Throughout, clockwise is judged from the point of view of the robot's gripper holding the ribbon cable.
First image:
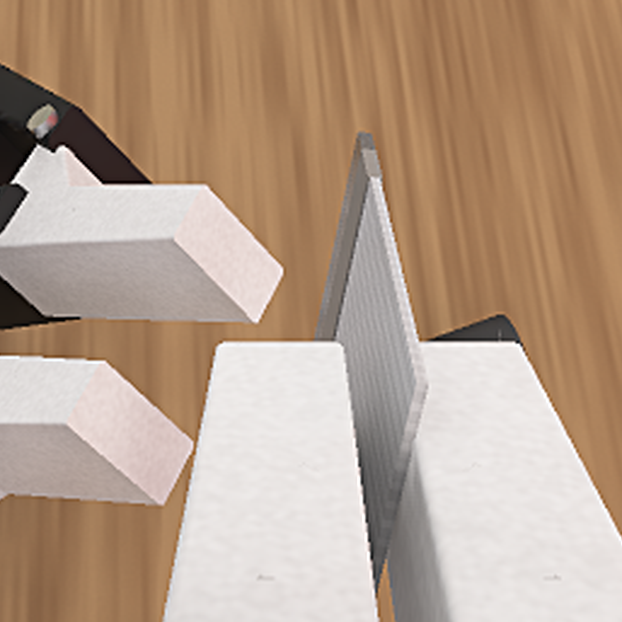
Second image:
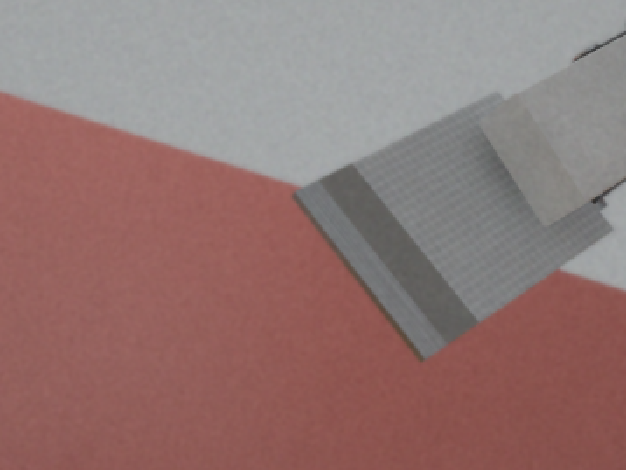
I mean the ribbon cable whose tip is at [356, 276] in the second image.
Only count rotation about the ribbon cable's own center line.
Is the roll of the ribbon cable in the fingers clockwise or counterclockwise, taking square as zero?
clockwise
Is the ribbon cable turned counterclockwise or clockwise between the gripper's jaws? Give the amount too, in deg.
10° clockwise
